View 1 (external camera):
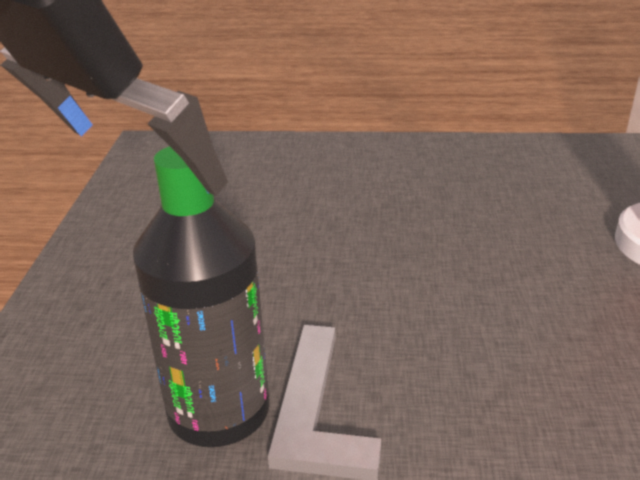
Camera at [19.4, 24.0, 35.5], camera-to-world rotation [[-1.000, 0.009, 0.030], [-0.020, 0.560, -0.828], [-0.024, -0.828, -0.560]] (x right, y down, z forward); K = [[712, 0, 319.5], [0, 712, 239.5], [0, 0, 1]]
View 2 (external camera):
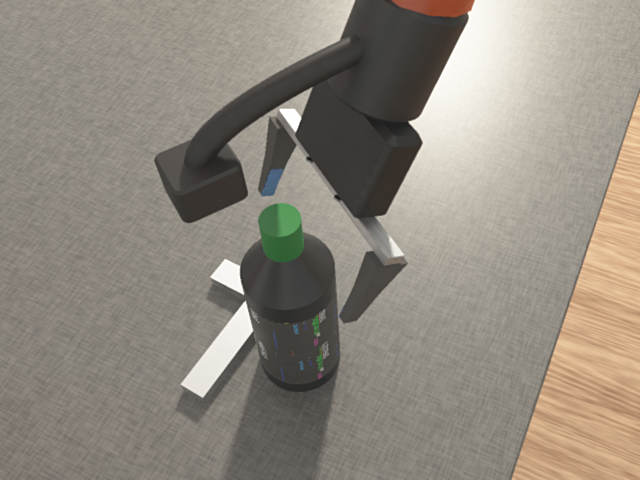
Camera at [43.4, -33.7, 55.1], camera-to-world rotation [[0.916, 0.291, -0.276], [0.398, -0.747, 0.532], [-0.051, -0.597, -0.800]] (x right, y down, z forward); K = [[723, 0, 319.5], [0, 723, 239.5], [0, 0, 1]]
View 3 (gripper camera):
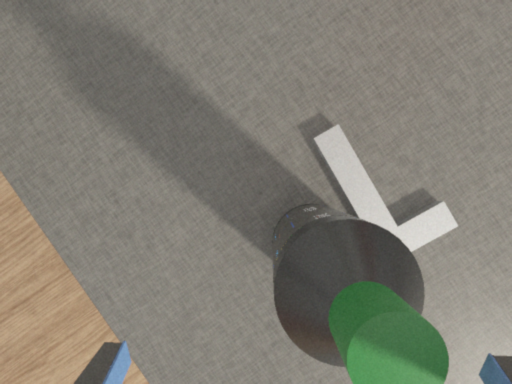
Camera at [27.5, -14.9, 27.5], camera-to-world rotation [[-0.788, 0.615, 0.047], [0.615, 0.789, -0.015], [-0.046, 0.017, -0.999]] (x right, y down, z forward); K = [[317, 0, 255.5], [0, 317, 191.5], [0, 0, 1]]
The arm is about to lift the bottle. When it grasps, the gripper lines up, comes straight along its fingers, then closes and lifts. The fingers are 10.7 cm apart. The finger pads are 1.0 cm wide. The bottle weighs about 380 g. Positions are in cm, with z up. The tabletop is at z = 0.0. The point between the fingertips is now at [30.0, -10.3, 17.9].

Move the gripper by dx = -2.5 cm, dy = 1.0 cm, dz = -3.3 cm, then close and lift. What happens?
It's held firmly, and lifts cleanly.
